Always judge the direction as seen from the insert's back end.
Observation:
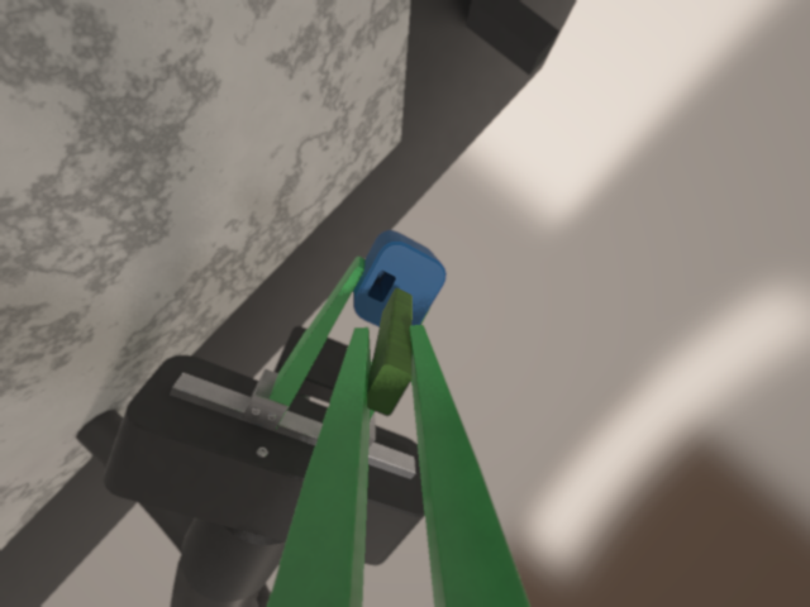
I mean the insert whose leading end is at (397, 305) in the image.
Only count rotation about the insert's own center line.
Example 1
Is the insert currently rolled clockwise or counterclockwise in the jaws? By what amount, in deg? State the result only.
Clockwise, 28°
